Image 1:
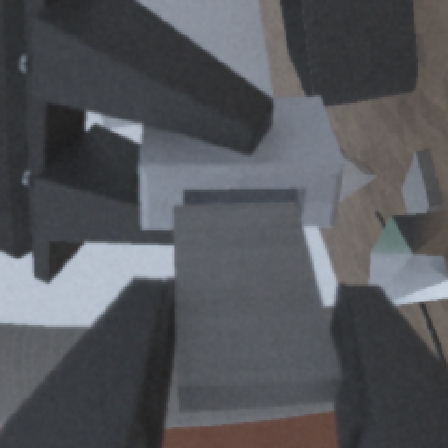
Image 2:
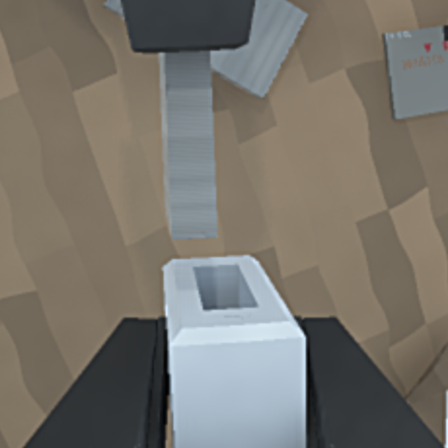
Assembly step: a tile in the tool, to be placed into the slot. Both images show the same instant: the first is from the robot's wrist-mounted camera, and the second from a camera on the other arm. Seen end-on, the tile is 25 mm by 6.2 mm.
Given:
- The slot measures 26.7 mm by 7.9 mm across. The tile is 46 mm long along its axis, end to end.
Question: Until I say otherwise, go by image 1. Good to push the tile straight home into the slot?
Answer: Not yet. Shift the tile 2.4 mm right and 5.4 mm farther from the camera. Then guide it straight in.

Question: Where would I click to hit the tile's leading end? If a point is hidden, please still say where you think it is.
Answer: [234, 215]

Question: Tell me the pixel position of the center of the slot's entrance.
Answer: [244, 203]

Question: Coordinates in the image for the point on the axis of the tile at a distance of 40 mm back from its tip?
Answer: [256, 366]

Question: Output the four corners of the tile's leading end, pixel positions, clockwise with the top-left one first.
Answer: [172, 205], [296, 201], [294, 224], [172, 229]

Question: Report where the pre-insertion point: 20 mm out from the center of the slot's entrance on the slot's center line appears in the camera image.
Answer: [252, 264]

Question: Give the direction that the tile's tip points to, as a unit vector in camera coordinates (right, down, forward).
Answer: [-0.07, -0.41, 0.91]

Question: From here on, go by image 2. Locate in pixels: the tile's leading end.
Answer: [188, 224]

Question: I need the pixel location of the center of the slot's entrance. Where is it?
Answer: [222, 285]

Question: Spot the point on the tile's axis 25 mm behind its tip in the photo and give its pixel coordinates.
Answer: [182, 58]

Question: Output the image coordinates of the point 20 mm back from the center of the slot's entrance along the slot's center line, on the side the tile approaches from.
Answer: [217, 159]

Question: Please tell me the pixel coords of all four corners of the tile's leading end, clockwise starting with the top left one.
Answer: [165, 212], [202, 211], [217, 237], [171, 240]

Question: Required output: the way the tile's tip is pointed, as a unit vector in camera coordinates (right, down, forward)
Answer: [0.04, 1.00, -0.07]

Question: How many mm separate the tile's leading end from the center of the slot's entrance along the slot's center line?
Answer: 10.7 mm

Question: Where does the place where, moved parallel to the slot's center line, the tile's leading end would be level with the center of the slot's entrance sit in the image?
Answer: [191, 292]

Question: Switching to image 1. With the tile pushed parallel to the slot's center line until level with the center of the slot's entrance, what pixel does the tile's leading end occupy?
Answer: [230, 184]

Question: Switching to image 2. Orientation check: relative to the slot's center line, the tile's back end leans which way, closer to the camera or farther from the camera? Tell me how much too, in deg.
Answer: Farther, 1°
